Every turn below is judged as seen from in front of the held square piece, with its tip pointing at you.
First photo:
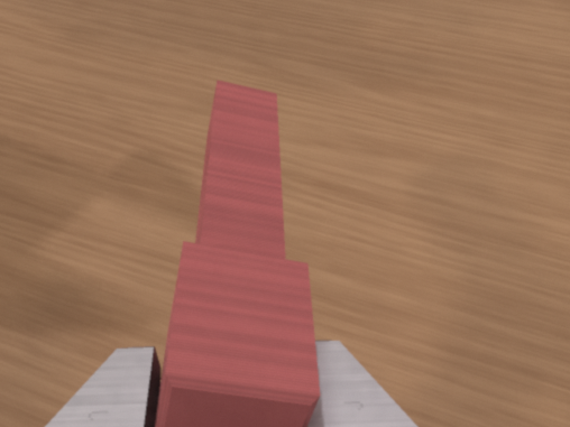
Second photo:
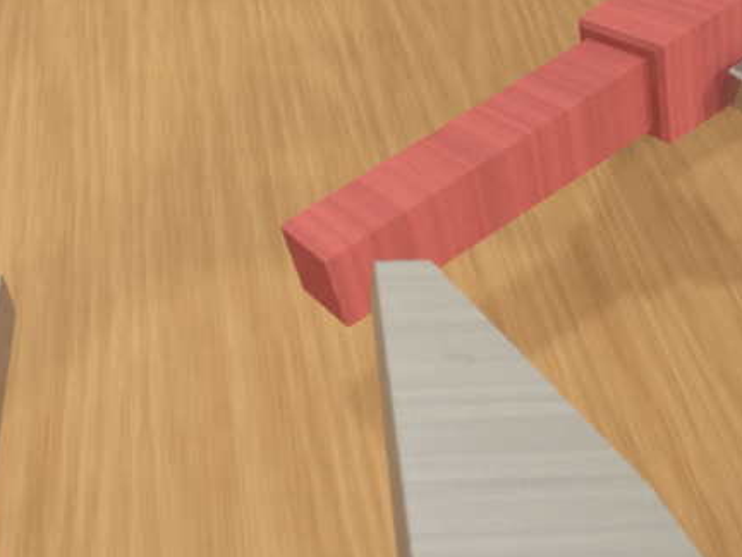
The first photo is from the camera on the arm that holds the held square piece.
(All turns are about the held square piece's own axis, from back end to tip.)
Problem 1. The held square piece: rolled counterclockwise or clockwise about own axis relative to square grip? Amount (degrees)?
counterclockwise, 15.0 degrees
